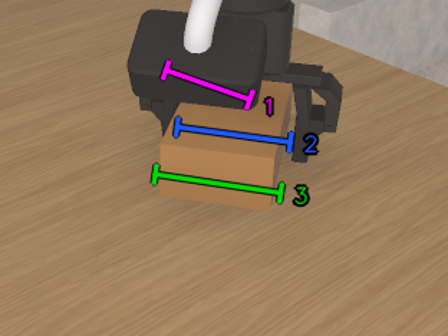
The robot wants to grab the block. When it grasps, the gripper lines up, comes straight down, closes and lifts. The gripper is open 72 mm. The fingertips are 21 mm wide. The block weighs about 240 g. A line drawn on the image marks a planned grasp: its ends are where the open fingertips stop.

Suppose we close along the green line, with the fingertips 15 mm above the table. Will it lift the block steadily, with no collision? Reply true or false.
true
